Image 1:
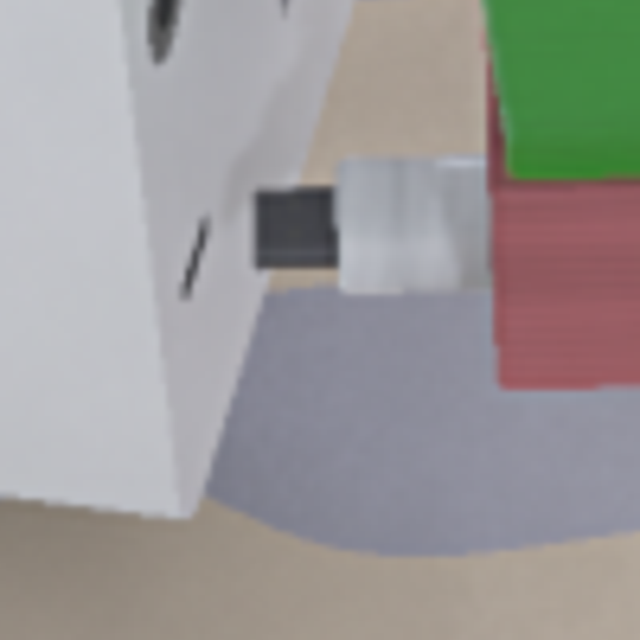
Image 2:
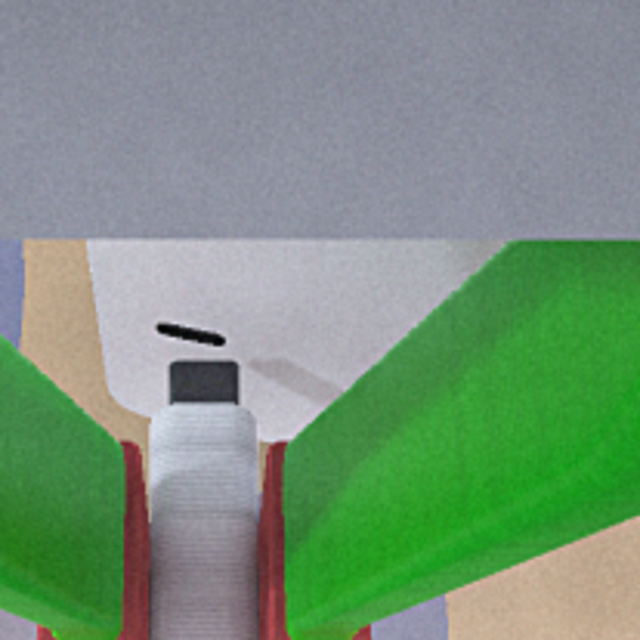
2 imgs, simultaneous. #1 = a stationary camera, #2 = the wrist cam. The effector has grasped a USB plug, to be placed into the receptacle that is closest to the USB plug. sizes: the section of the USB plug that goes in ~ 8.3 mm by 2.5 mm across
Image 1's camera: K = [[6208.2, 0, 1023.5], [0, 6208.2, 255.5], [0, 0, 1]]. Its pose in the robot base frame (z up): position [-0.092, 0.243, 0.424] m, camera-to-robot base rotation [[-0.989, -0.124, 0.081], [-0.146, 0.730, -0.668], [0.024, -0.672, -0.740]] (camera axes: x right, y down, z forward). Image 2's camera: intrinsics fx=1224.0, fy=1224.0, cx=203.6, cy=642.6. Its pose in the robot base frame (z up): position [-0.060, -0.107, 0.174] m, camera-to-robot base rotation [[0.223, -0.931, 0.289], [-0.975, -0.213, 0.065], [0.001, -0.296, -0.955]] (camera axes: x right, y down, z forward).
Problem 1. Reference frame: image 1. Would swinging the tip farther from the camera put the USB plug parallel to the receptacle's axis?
yes
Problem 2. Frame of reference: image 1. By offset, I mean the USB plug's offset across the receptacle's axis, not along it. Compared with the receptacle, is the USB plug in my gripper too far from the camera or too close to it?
It's too far from the camera.
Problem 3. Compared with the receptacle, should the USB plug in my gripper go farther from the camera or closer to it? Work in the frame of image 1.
It should go closer to the camera.
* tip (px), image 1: (253, 229)
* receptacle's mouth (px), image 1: (195, 257)
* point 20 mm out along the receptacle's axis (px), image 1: (434, 287)
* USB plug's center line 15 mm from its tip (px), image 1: (436, 223)
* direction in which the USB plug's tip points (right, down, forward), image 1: [-1.00, 0.03, -0.08]
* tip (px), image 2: (204, 364)
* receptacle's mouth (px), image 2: (190, 334)
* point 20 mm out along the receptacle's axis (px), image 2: (151, 483)
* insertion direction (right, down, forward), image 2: [0.22, -0.93, 0.29]
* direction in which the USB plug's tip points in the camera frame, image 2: [0.00, -0.96, 0.29]
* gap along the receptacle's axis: 4 mm
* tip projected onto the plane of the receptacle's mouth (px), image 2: (212, 332)
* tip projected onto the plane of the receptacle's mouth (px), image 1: (202, 222)
